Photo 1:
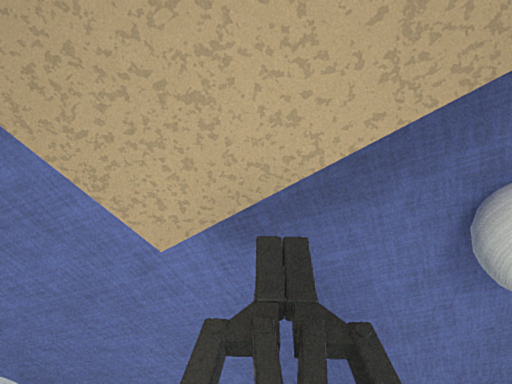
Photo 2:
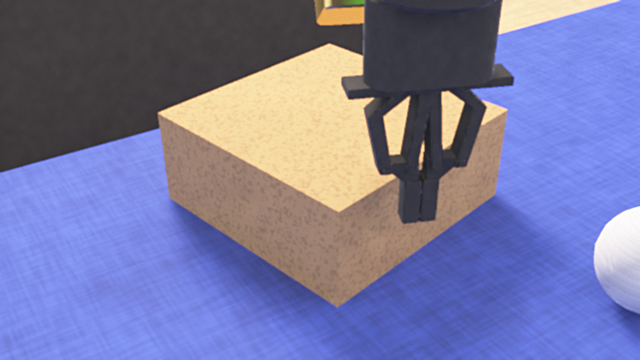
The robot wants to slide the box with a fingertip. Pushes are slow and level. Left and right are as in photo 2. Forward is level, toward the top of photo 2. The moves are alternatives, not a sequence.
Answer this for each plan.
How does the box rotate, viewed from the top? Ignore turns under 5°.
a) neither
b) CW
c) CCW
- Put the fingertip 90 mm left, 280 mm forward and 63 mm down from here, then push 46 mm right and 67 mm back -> b
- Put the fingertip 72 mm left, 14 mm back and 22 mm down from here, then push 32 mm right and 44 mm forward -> c
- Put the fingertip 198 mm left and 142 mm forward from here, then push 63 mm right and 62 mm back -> c
